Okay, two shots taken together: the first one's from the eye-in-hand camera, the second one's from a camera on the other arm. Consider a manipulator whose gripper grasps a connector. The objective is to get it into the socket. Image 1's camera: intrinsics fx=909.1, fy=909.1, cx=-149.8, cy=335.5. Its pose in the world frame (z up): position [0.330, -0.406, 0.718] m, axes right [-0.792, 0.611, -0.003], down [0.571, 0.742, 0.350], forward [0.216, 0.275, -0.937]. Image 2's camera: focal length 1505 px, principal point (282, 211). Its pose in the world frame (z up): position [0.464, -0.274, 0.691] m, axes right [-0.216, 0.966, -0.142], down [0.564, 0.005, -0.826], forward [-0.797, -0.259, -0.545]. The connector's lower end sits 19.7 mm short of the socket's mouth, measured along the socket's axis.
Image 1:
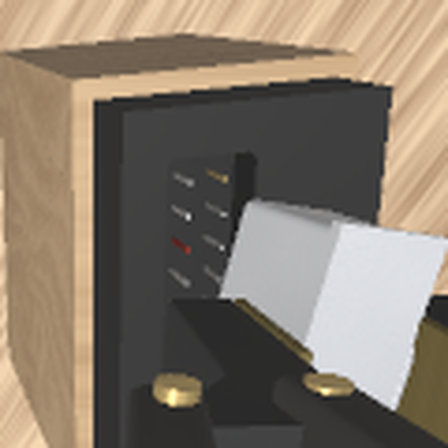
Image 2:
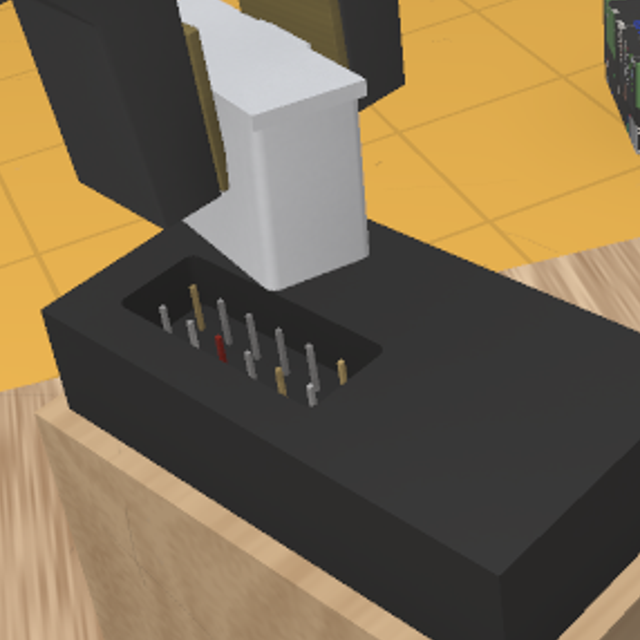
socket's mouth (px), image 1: (207, 267)
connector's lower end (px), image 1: (254, 327)
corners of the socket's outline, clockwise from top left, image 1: (167, 159), (257, 151), (244, 367), (161, 374)
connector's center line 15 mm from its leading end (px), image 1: (309, 359)
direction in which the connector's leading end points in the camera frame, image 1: [-0.10, -0.31, 0.95]
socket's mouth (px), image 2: (246, 325)
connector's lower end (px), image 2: (245, 216)
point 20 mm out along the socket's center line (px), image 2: (223, 206)
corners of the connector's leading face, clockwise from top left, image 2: (132, 180), (224, 150), (374, 256), (271, 295)
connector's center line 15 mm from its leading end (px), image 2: (233, 111)
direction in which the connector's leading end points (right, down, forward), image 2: [0.09, 0.88, 0.46]
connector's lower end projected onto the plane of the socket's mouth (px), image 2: (268, 334)
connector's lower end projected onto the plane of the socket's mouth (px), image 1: (208, 289)
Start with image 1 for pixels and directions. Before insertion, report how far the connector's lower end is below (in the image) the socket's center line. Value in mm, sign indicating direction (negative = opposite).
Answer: 4
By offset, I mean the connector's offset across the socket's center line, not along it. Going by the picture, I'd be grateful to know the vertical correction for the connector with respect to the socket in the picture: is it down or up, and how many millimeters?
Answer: Up, 4 mm
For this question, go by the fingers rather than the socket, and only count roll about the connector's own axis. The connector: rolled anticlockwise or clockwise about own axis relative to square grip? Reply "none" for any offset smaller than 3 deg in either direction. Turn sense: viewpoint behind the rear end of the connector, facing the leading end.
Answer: clockwise
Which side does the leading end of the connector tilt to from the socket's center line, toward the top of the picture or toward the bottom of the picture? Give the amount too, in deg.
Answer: down, 3 deg
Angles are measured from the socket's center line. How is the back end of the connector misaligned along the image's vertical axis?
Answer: Tilted up
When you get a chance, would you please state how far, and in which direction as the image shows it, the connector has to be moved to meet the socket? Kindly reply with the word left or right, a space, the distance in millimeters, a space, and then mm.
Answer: left 1 mm
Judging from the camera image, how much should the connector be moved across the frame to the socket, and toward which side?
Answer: 1 mm toward the left
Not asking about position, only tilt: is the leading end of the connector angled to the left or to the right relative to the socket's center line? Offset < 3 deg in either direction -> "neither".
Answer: left
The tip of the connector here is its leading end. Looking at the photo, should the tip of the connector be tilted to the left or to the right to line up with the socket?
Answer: To the right.
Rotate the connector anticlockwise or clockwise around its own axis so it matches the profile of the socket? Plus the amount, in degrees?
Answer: anticlockwise, 14 deg
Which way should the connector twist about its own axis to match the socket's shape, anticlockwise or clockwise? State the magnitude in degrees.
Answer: anticlockwise, 14 deg
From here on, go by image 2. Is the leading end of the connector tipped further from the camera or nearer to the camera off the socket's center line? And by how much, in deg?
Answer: nearer, 5 deg
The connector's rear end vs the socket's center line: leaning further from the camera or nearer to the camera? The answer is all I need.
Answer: further
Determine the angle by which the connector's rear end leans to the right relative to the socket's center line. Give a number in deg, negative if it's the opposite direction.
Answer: 4
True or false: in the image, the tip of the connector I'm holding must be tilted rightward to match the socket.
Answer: True
